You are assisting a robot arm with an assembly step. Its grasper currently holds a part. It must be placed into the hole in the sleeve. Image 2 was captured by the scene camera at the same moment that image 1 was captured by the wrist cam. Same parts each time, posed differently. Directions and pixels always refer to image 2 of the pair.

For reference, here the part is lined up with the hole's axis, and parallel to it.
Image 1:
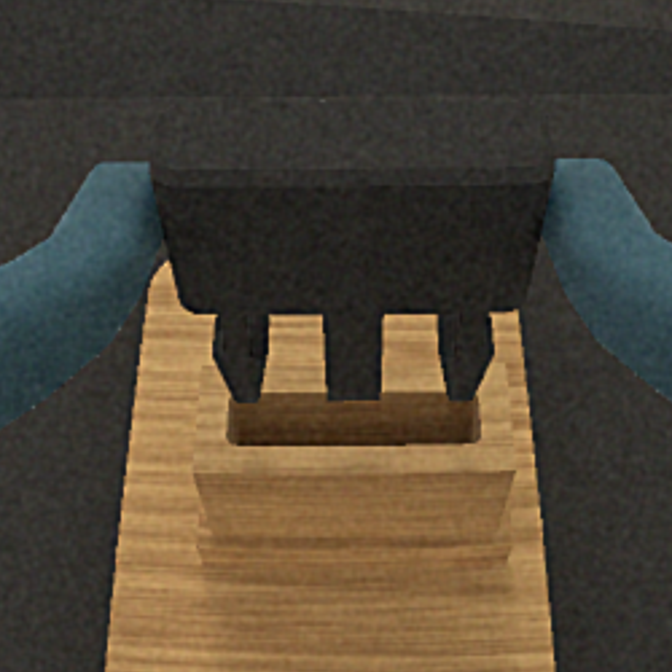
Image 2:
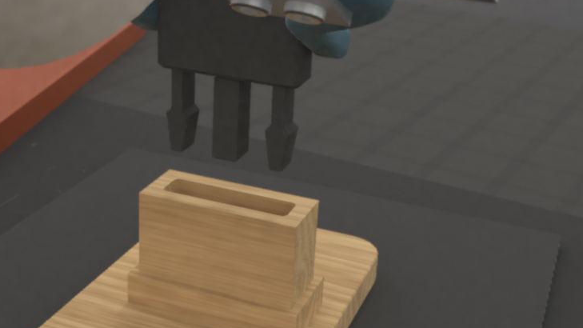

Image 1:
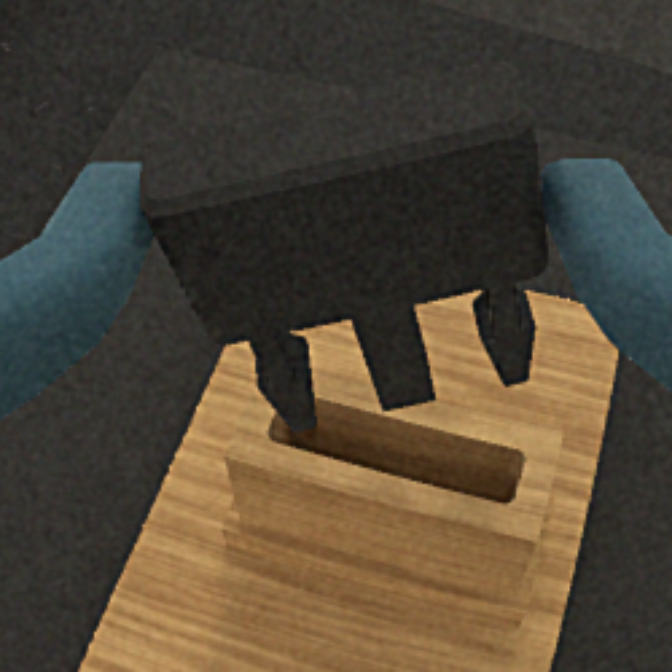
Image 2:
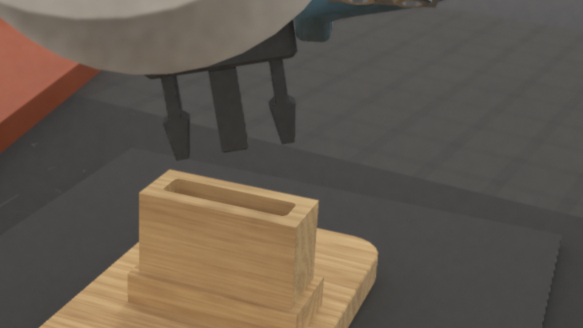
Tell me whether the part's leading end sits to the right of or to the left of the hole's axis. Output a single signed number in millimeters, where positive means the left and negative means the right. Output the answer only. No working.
-1.1
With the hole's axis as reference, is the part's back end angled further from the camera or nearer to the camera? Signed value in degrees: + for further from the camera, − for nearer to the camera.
+3.9
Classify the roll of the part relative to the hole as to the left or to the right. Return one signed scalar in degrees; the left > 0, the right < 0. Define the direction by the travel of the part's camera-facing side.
-24.6
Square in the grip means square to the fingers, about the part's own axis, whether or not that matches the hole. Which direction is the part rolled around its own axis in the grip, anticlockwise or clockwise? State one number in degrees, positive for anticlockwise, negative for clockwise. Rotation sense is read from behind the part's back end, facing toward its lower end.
+6.6
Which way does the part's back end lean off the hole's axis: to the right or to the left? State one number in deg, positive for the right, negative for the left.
-10.8
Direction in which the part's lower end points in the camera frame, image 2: [0.14, 0.95, 0.27]

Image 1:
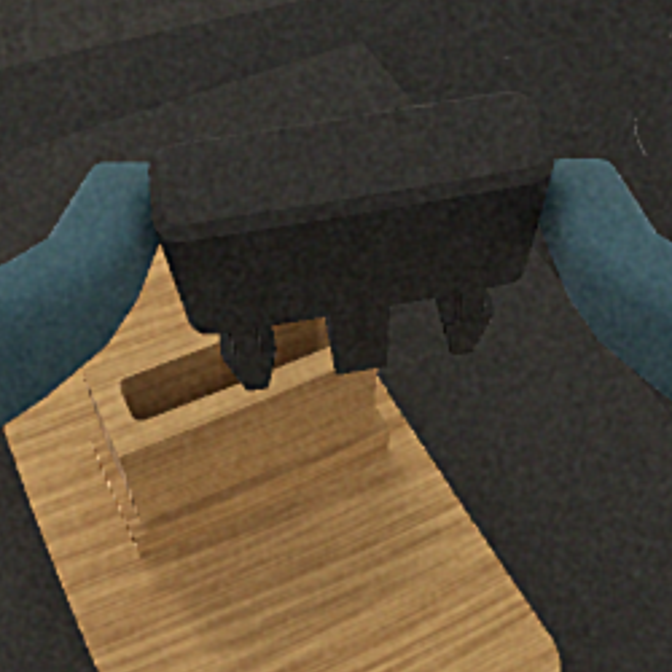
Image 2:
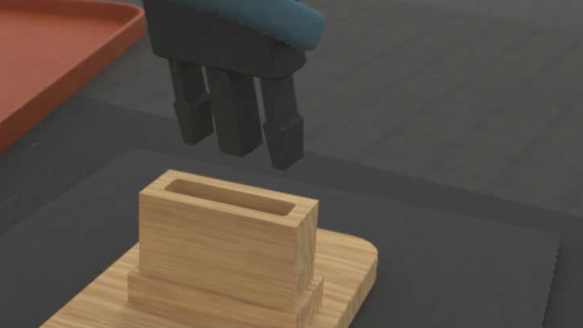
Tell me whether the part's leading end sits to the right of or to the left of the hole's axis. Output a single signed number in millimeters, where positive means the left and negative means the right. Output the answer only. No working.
-2.4
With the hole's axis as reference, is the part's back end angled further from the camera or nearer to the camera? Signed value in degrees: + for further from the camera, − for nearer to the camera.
-5.7
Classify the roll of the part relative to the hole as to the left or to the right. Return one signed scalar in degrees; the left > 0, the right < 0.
+17.4
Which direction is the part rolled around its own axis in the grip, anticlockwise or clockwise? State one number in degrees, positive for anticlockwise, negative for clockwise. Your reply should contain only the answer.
+10.1
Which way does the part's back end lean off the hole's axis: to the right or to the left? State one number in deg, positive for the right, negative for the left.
-10.3
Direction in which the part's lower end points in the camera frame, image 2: [0.13, 0.89, 0.43]

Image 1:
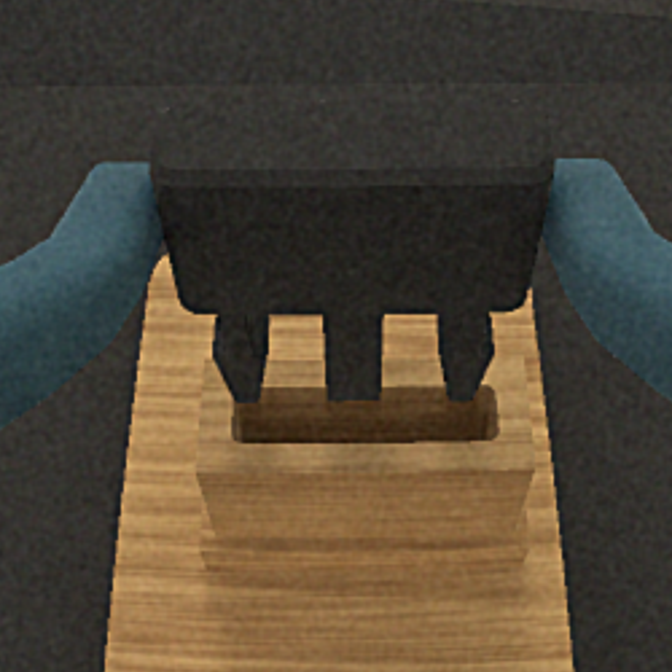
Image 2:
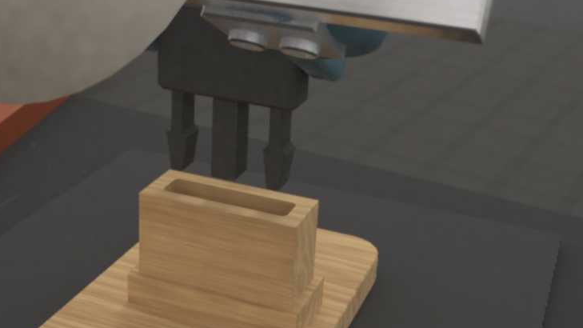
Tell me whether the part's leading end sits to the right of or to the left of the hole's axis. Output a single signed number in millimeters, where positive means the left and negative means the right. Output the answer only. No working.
+0.2
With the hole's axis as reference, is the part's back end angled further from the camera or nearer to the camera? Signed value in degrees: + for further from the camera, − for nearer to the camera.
0.0
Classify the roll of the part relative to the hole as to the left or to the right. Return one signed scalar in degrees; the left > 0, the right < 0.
0.0
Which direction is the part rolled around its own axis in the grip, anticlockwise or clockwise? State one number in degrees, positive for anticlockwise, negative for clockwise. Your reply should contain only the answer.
0.0
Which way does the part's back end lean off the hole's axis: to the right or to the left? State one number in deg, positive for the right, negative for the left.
0.0
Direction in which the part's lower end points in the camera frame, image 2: [-0.05, 0.94, 0.33]

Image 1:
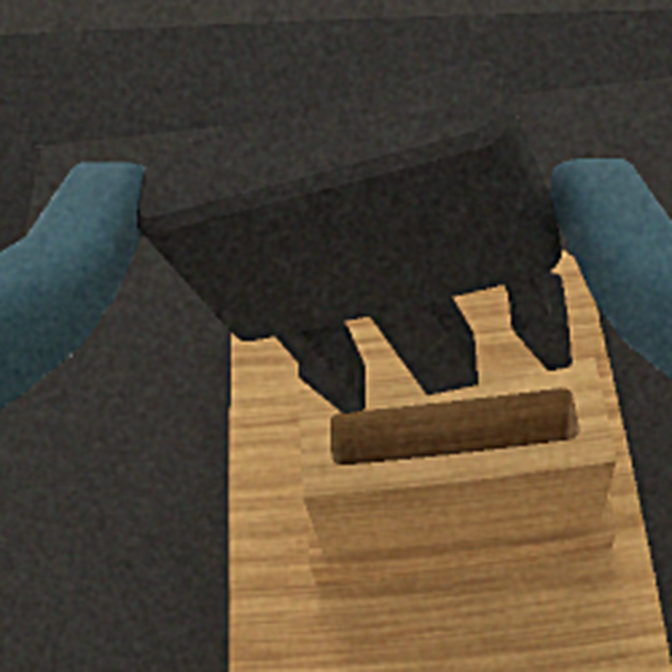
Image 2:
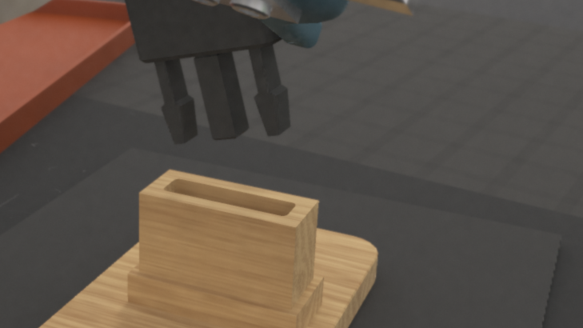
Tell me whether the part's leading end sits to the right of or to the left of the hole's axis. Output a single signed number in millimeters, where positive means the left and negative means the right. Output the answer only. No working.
-0.1
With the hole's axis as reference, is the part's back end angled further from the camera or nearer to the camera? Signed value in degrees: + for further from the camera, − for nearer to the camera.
+7.2
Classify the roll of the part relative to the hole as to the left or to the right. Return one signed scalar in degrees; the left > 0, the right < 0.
+2.8
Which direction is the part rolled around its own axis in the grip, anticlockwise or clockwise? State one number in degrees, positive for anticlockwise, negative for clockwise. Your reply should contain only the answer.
0.0
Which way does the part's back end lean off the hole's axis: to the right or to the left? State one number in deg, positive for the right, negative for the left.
-14.5
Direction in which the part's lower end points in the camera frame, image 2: [0.21, 0.95, 0.22]
